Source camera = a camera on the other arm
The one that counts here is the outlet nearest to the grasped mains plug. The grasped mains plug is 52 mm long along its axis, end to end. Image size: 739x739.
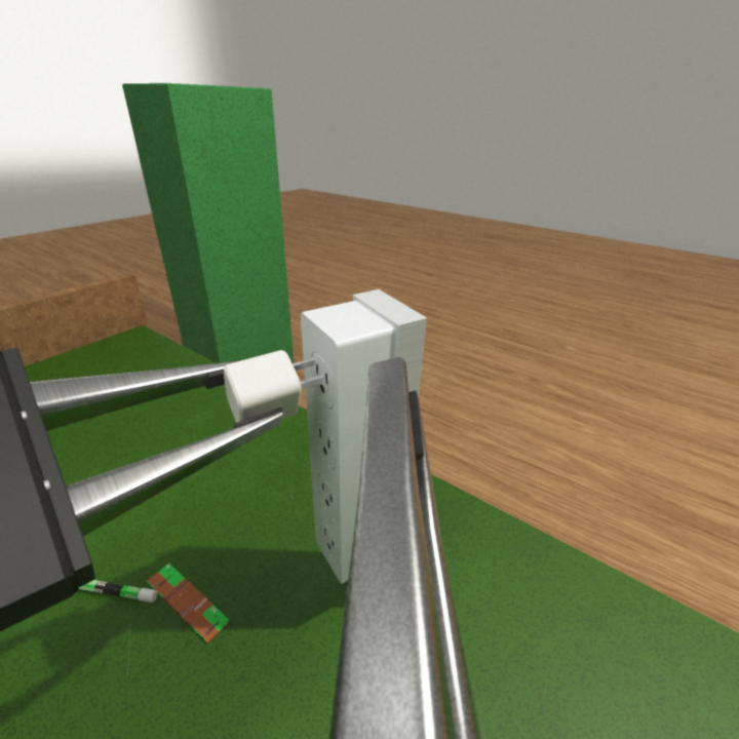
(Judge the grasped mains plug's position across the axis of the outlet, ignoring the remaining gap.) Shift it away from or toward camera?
Away

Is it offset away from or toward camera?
Toward

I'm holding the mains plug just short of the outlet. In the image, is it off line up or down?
up

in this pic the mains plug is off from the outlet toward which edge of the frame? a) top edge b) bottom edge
a
